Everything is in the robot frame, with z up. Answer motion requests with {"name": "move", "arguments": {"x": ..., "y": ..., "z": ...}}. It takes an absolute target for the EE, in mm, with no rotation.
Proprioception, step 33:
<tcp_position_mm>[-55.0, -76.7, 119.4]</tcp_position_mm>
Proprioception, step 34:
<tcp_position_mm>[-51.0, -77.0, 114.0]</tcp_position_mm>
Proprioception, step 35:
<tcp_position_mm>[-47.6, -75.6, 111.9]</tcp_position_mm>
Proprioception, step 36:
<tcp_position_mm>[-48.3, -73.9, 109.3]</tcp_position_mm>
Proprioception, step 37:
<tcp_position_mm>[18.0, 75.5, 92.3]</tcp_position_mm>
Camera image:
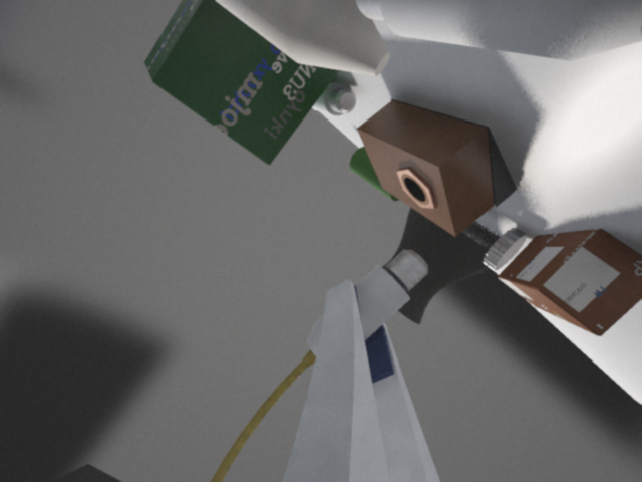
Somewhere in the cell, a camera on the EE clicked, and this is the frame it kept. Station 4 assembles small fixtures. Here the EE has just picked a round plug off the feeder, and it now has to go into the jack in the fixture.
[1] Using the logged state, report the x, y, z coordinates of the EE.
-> [18.0, 75.5, 92.3]
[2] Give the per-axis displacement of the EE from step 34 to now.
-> [69.0, 152.5, -21.7]
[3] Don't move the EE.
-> {"name": "move", "arguments": {"x": 18.0, "y": 75.5, "z": 92.3}}
